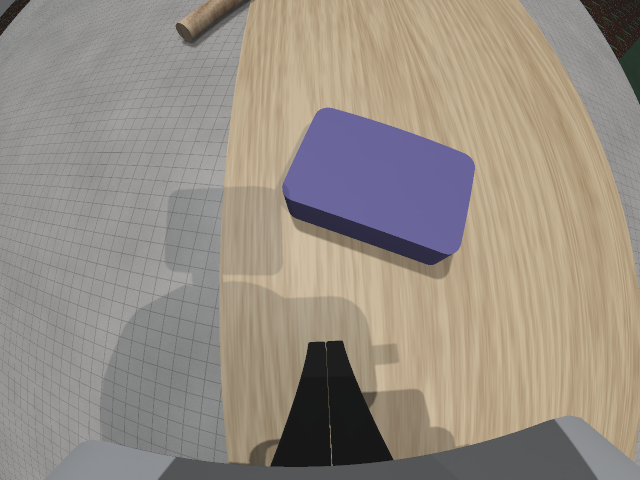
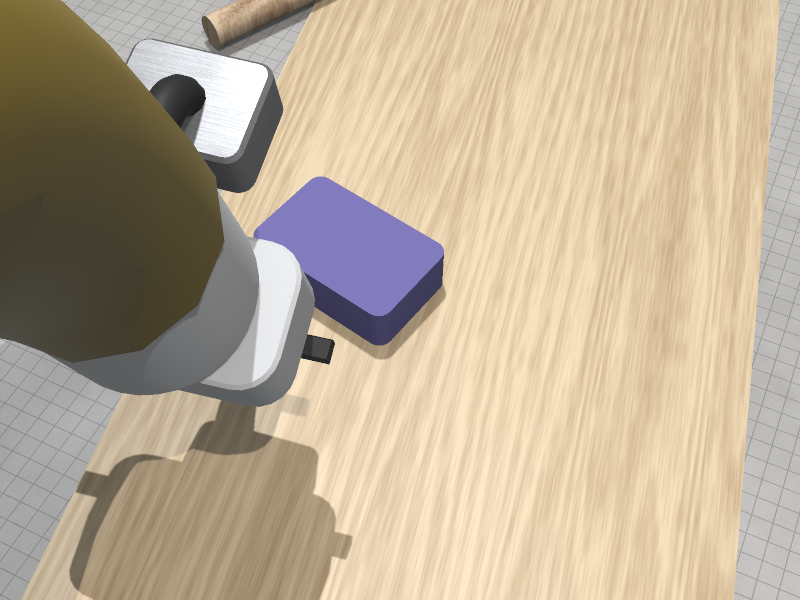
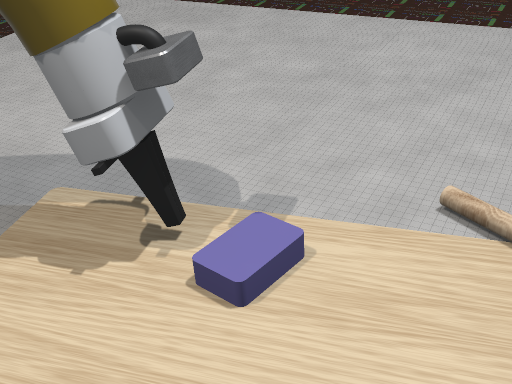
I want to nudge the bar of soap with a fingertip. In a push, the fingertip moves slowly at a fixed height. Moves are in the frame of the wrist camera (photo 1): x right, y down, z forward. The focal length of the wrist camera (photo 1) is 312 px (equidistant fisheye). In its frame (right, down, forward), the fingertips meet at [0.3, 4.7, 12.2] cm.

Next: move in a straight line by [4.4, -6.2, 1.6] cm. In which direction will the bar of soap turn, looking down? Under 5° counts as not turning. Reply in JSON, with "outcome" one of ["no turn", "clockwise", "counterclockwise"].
{"outcome": "counterclockwise"}

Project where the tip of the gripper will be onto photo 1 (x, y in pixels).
[422, 207]

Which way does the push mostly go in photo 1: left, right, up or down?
up

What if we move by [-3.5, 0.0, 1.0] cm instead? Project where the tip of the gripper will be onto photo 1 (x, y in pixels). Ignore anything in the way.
[246, 345]

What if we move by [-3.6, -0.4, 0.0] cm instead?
[240, 345]

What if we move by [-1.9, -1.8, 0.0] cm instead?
[279, 312]
